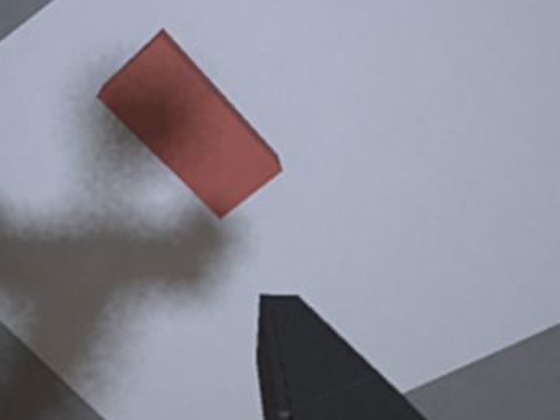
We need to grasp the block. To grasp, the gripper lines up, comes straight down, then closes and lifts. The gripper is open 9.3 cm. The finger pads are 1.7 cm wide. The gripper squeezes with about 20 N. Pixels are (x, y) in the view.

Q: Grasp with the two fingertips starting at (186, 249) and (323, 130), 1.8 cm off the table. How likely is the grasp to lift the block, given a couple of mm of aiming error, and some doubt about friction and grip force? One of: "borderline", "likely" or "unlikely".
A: borderline
